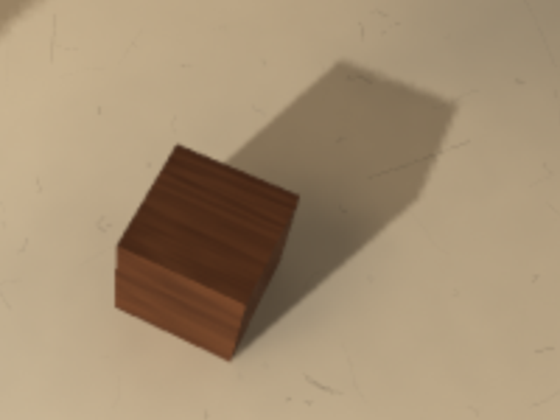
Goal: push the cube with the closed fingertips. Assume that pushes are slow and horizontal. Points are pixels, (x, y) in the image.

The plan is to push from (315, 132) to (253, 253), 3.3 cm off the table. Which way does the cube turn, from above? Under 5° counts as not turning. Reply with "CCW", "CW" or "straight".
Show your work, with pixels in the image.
In the image, it goes mostly down.
The center of mass is at (203, 253). Projected to the push's height, it's at (207, 233).
The push's line passes right of the center of mass.
Pushing down, right of the center of mass, turns it clockwise.
Answer: CW
